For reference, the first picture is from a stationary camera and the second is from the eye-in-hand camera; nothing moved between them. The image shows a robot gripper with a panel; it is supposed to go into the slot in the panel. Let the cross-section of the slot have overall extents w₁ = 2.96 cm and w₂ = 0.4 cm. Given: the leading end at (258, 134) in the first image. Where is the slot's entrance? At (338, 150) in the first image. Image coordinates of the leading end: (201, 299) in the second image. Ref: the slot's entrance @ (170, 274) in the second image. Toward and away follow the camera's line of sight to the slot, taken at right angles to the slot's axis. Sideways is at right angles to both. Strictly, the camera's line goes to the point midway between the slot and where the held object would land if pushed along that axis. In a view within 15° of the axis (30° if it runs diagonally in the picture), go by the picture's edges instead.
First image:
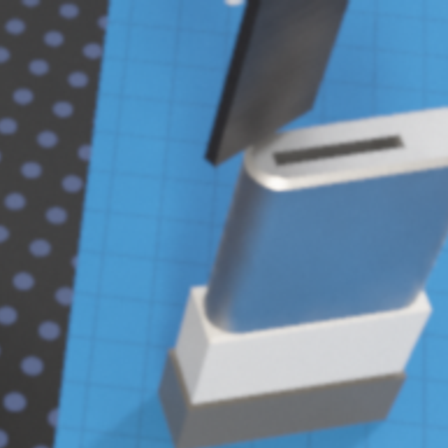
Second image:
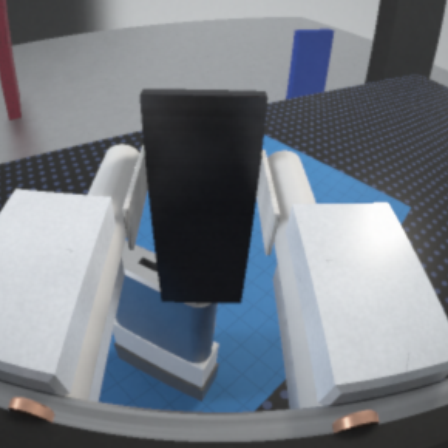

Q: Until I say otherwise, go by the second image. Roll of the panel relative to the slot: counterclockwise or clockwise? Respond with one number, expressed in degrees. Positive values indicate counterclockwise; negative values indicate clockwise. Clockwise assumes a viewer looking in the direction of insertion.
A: 26
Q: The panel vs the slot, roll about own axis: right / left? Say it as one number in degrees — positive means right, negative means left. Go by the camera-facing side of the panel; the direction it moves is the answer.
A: 26
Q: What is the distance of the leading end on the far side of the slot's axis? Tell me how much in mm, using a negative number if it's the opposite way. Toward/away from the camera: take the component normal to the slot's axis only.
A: -13.7
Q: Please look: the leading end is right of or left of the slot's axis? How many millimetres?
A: Right, 11.7 mm
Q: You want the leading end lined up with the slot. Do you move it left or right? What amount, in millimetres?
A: Left, 11.7 mm
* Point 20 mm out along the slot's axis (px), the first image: (361, 84)
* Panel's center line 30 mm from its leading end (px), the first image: (289, 31)
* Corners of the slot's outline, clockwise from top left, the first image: (271, 152), (399, 134), (405, 147), (276, 166)
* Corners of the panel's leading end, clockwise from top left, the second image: (162, 294), (240, 295), (241, 303), (161, 301)
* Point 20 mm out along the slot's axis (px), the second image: (168, 240)
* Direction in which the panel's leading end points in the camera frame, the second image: [-0.01, 0.86, 0.50]
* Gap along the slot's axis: 1.8 mm
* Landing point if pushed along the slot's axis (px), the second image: (201, 302)
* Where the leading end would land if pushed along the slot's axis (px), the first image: (256, 140)
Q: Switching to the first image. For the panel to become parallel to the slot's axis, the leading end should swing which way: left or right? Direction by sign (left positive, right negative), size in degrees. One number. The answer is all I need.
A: -1
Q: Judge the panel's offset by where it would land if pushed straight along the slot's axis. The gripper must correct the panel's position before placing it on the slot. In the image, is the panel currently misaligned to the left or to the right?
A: To the left
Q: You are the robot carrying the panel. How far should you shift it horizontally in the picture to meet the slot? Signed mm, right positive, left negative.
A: +17.8 mm
